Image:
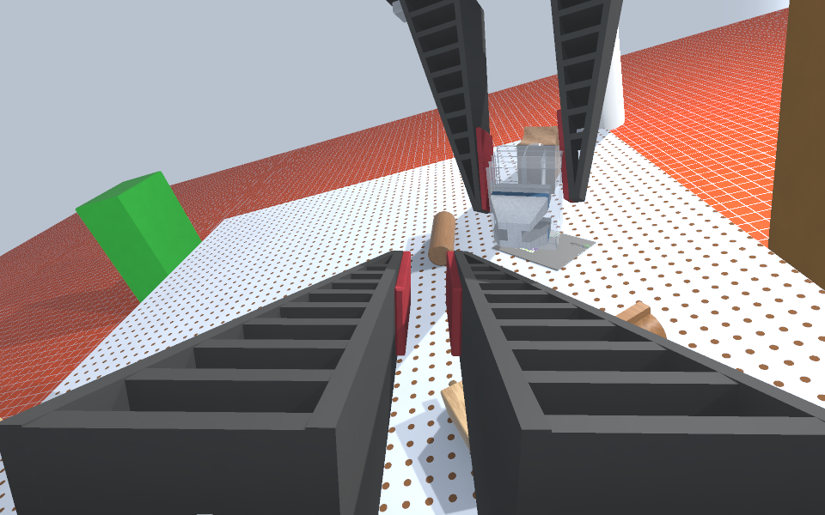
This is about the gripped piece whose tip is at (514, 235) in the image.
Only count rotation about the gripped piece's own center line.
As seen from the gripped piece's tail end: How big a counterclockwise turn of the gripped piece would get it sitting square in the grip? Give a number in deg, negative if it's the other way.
-11
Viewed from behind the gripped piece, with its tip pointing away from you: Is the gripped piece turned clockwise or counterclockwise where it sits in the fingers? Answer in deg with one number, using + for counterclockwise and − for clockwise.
+11
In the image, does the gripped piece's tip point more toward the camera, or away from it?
toward
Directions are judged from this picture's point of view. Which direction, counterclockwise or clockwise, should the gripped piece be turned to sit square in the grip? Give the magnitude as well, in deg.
11° counterclockwise
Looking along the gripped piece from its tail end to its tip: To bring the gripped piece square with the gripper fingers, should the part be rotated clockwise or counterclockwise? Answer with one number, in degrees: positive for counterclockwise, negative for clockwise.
-11
